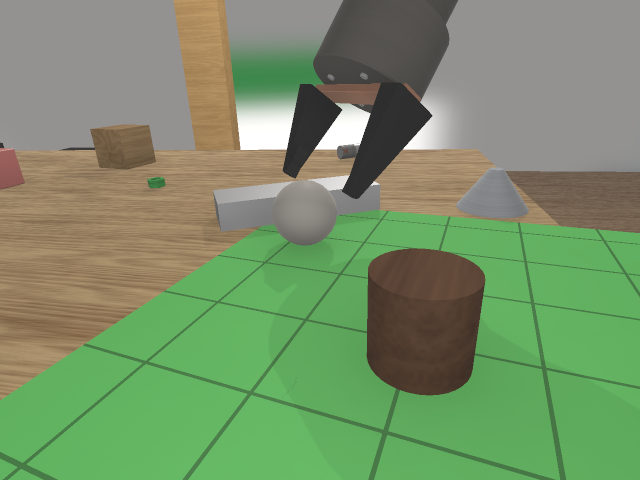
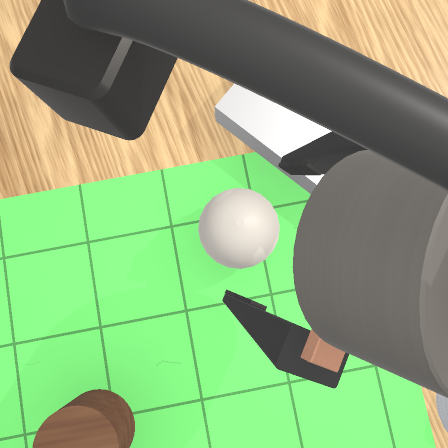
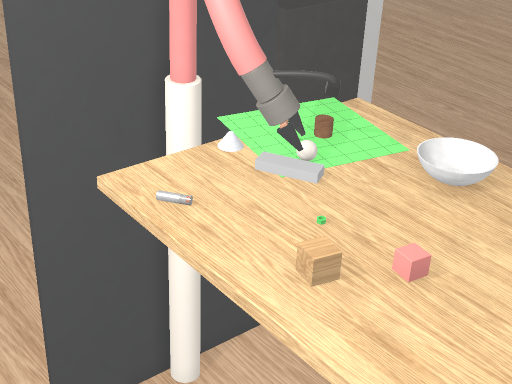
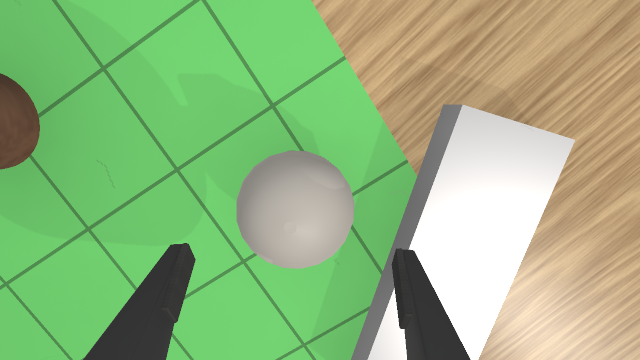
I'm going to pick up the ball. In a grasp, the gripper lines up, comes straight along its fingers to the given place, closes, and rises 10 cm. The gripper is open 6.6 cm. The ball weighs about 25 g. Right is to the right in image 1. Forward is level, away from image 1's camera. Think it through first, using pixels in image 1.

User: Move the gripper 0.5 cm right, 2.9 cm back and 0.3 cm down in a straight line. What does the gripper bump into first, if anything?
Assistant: Path of the gripper's tip: [316, 184] to [324, 201]
Height above the table: 3.9 cm to 3.5 cm
After 2.1 cm, a finger hits the ball at [298, 188].
Answer: The ball
